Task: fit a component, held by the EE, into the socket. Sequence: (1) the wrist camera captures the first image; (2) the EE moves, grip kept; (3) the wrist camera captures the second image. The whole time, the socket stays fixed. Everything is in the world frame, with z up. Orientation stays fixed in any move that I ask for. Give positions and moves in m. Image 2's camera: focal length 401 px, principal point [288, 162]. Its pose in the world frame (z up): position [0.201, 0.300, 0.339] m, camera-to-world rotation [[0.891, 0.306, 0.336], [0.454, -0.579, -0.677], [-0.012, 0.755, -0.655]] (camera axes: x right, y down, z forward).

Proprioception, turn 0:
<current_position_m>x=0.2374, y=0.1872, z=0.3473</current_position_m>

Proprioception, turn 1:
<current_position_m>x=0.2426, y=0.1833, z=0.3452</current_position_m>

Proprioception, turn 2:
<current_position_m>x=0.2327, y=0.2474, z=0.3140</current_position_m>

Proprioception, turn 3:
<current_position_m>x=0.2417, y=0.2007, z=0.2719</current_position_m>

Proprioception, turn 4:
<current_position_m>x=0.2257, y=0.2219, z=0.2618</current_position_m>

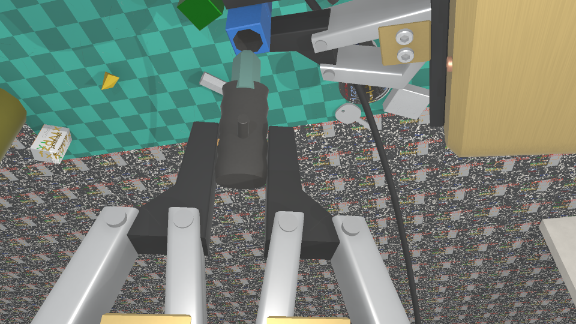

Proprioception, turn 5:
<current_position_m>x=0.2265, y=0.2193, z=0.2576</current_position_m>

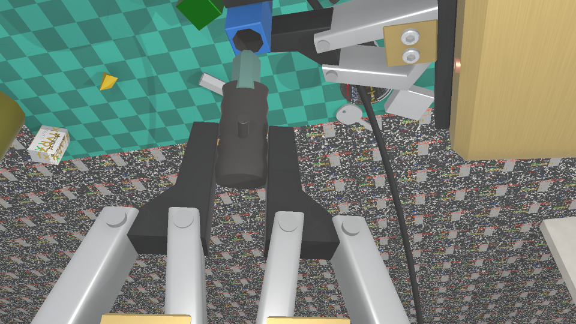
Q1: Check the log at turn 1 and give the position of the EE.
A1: x=0.2426, y=0.1833, z=0.3452
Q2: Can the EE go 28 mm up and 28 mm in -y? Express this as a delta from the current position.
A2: x=0.0000, y=-0.0280, z=0.0280
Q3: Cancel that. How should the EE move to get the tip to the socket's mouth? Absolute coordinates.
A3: x=0.2256, y=0.2210, z=0.2518
